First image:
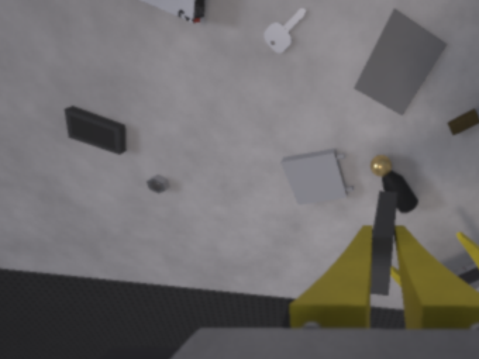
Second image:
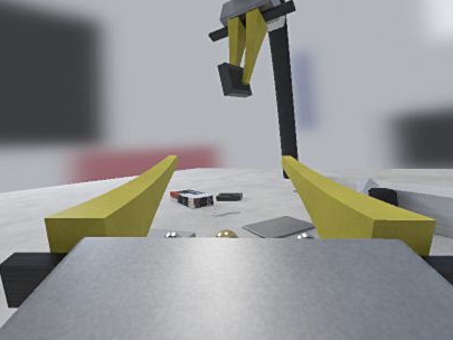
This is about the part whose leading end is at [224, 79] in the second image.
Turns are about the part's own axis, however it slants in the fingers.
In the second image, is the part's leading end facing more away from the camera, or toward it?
toward

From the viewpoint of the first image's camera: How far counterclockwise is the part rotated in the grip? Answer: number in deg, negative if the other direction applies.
-6

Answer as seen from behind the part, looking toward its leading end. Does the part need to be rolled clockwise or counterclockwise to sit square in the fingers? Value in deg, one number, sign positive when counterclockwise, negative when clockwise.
6
